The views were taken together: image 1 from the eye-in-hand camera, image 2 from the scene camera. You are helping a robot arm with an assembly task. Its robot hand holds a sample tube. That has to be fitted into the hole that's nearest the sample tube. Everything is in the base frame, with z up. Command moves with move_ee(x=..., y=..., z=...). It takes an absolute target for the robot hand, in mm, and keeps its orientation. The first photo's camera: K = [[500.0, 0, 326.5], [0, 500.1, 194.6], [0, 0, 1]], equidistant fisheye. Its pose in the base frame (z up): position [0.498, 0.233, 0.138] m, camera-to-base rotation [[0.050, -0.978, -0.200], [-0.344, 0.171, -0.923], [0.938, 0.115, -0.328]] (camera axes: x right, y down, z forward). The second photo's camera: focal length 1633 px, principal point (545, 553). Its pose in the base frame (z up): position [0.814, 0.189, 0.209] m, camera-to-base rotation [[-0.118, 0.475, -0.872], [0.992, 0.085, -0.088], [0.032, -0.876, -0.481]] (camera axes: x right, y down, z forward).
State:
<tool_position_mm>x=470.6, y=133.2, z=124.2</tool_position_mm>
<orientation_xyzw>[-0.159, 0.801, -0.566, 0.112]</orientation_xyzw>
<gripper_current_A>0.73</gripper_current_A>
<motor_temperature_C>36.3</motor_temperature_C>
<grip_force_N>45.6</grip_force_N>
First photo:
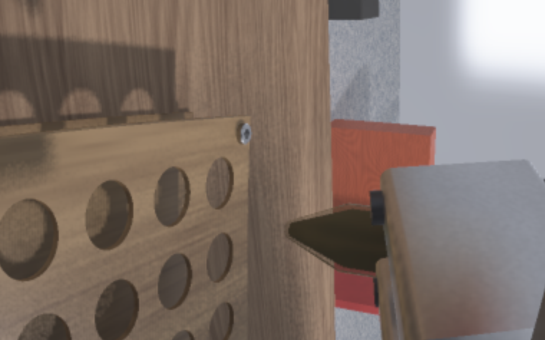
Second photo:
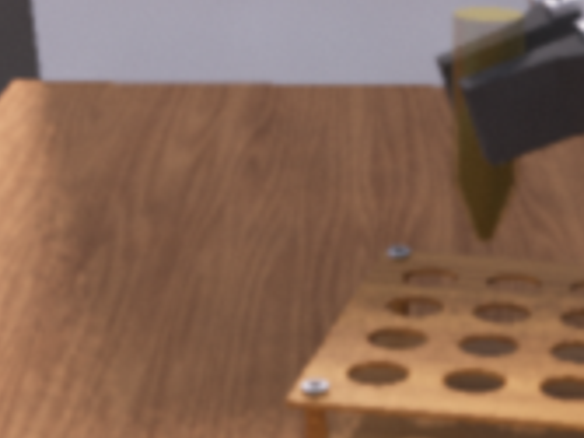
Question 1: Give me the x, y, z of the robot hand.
x=470.6, y=133.2, z=124.2
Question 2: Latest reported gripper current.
0.73 A
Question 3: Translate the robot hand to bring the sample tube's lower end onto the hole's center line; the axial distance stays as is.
move_ee(x=473.6, y=131.6, z=124.2)
